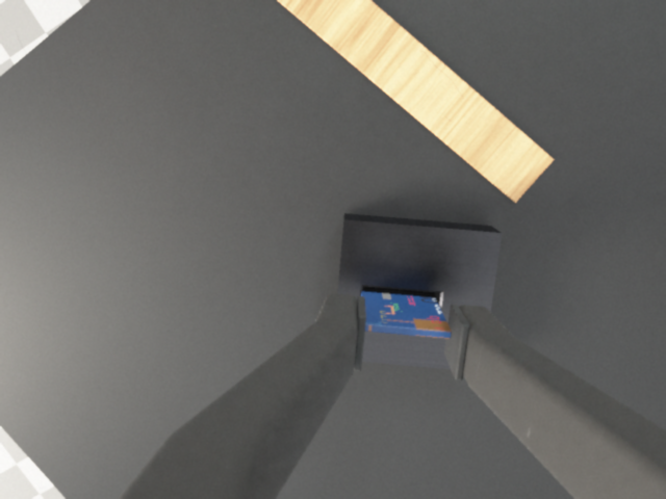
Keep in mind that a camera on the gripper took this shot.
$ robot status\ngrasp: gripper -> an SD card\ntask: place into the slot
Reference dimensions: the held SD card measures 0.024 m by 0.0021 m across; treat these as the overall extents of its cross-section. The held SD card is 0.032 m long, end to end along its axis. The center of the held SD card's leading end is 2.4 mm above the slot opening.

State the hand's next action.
Shift the SD card 1 mm right. Then push it straight in.
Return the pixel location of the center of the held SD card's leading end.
[397, 297]
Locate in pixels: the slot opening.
[401, 295]
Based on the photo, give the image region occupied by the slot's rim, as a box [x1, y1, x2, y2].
[361, 286, 441, 305]
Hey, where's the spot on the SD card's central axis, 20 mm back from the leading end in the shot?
[403, 317]
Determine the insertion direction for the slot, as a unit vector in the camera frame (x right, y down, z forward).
[0.03, -0.21, 0.98]
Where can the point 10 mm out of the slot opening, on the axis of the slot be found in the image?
[404, 305]
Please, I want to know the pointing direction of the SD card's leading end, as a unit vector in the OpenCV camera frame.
[0.03, -0.21, 0.98]
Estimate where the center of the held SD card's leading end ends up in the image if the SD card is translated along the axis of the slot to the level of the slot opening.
[397, 295]
